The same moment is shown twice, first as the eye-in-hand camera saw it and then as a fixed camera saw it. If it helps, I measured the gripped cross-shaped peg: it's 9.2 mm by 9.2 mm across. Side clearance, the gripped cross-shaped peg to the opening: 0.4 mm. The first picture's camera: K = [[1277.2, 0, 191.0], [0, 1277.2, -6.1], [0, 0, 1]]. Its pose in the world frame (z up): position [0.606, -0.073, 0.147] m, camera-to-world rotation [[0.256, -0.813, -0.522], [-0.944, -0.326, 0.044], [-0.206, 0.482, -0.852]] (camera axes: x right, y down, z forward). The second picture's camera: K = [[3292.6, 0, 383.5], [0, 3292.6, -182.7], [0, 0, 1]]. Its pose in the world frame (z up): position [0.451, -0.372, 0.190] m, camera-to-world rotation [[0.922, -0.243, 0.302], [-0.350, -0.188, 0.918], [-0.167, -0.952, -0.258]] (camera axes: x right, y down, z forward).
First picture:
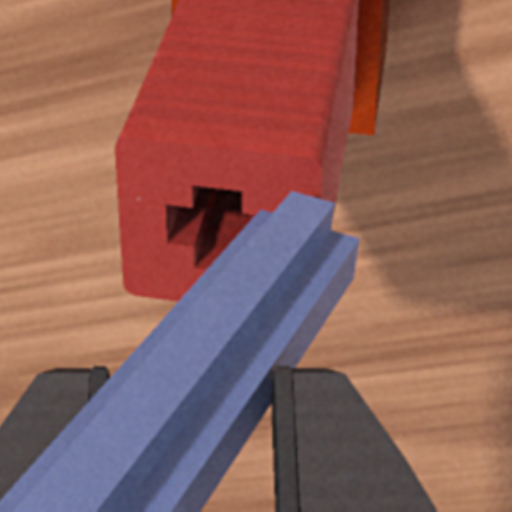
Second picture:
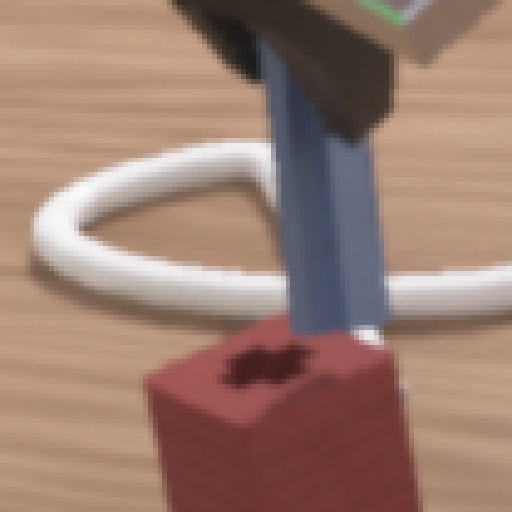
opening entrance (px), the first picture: (217, 230)
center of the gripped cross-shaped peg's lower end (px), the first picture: (306, 243)
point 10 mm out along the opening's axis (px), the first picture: (196, 303)
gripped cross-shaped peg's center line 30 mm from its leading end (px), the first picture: (161, 432)
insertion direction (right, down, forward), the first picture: [0.21, -0.48, 0.85]
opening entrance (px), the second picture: (267, 365)
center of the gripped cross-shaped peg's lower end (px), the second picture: (341, 328)
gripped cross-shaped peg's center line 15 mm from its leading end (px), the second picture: (324, 175)
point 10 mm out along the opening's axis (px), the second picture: (249, 274)
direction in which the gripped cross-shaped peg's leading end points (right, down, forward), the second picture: [0.11, 0.99, -0.04]
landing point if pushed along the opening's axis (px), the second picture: (350, 373)
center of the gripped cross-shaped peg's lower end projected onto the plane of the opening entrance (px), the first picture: (313, 209)

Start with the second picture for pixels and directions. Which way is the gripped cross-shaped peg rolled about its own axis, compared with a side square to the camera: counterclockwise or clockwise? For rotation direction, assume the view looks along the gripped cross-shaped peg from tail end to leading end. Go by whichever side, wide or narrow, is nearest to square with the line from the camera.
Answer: counterclockwise

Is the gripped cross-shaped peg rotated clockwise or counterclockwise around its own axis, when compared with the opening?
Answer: clockwise

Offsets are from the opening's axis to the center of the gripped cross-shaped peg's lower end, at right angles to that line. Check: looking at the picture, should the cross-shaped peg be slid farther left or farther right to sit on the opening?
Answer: Farther left

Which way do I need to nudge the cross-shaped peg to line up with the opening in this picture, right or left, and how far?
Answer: Left, 7.9 mm

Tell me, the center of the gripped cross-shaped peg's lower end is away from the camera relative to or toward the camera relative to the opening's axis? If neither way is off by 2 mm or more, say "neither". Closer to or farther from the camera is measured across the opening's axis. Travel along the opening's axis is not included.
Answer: toward

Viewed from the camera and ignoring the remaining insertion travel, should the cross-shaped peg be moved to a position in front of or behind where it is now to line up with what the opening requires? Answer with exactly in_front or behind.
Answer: behind

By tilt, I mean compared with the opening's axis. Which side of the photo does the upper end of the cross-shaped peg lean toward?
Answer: The right.

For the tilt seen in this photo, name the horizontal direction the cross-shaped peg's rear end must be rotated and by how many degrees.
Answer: Left, 4°

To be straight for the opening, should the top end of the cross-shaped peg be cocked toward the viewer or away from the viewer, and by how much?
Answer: Toward the viewer, 17°

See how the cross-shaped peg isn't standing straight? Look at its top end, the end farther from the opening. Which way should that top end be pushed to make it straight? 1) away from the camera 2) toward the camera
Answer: 2
